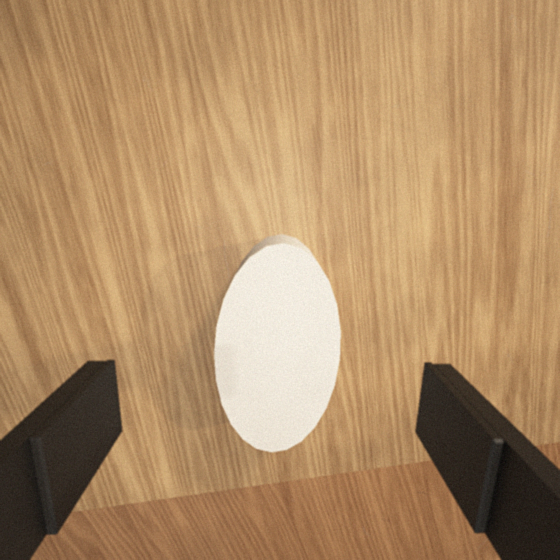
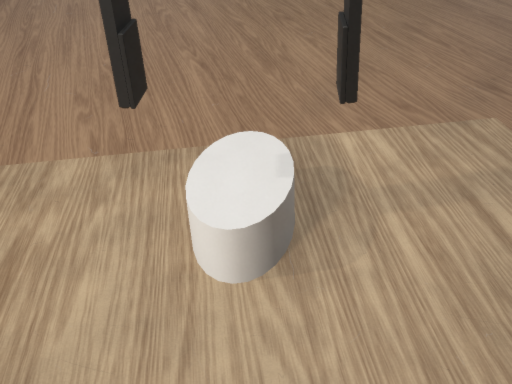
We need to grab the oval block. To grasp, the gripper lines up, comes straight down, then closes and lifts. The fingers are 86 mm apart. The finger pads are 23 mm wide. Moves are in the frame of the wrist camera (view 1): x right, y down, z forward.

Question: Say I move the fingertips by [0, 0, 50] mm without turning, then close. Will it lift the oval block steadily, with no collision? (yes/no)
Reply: yes

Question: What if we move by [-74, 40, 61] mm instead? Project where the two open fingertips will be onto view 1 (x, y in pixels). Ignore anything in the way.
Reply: [19, 438] and [206, 438]

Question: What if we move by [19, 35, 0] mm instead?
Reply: [184, 517] and [482, 517]

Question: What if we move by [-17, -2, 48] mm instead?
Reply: [132, 352] and [334, 354]

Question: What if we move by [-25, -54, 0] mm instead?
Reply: [31, 206] and [332, 212]

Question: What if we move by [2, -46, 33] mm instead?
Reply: [164, 245] and [389, 249]

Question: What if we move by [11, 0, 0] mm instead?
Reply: [157, 395] and [455, 397]
